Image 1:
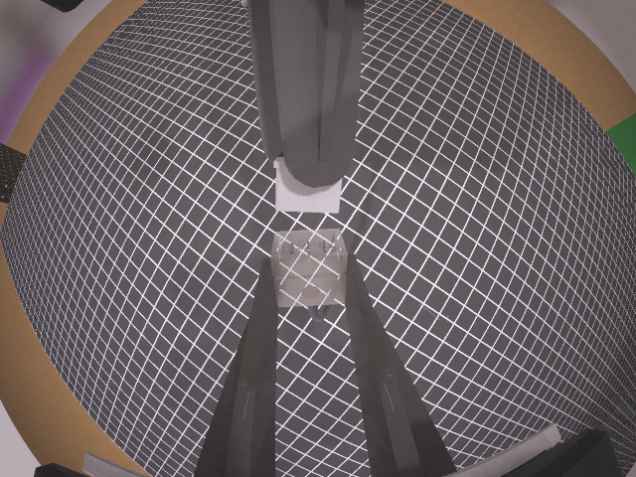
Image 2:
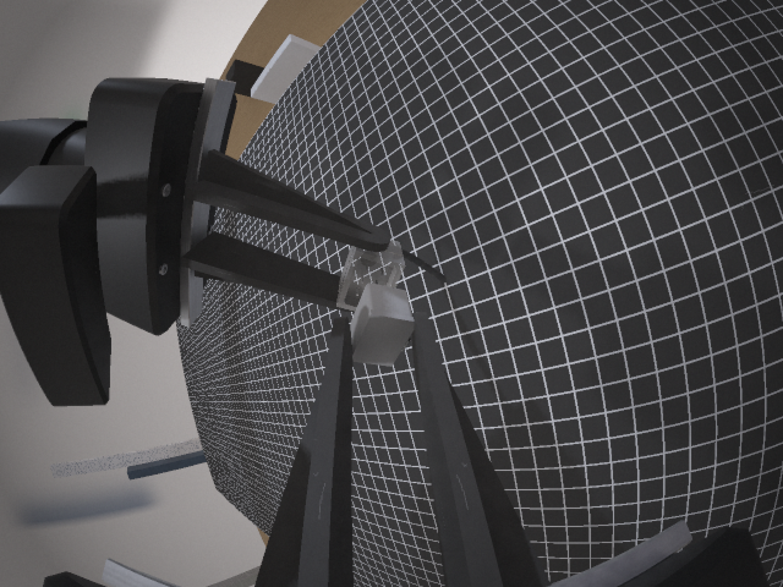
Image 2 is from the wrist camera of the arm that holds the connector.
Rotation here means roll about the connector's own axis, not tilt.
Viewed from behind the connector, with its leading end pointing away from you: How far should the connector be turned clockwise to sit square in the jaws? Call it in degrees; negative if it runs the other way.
-22
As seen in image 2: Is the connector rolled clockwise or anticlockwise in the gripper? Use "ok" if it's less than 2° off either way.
clockwise
